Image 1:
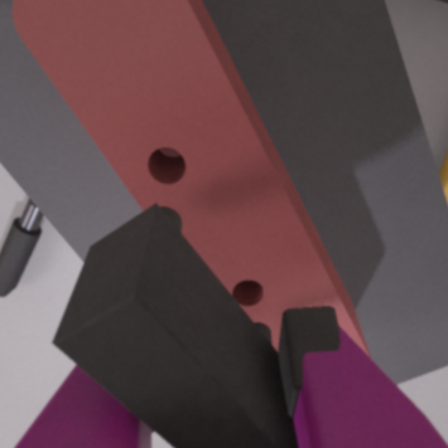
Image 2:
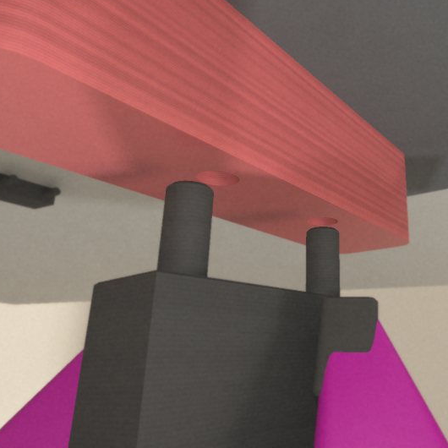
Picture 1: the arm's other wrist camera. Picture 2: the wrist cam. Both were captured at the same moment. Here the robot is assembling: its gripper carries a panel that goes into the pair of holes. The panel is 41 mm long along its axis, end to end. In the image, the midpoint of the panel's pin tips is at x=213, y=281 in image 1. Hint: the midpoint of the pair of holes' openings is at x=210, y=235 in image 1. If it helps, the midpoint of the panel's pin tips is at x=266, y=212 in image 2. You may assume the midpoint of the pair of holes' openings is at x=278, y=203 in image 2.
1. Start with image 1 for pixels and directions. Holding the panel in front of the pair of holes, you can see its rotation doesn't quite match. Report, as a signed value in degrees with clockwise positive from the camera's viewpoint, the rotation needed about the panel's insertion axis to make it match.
+5 degrees

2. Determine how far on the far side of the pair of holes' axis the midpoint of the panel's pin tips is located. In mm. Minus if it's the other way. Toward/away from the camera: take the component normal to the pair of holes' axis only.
8.5

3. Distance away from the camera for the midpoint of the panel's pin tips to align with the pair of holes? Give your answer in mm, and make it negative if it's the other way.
-8.5

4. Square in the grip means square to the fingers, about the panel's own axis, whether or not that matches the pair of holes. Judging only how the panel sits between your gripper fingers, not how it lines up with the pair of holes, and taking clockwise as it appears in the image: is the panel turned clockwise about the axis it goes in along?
No

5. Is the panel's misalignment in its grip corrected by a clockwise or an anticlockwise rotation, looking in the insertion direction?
Clockwise

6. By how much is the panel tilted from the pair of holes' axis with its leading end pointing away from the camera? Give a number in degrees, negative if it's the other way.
-1

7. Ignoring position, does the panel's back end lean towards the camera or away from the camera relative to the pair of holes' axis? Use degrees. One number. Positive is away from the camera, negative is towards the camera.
1

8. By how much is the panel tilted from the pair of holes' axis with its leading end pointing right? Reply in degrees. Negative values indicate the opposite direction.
0
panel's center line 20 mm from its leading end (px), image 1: x=212, y=342
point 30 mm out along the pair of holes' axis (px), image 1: x=208, y=322
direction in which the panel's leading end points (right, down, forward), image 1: [-0.02, -0.62, 0.78]
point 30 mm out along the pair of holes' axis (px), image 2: x=272, y=356
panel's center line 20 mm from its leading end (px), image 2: x=262, y=322
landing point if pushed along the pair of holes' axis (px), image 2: x=267, y=189
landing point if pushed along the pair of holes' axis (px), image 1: x=214, y=270
